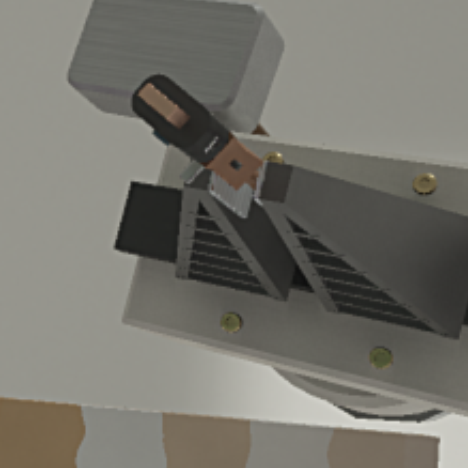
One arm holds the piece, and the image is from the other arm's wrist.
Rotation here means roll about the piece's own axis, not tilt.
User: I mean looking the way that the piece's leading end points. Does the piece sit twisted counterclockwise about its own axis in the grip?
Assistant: Yes
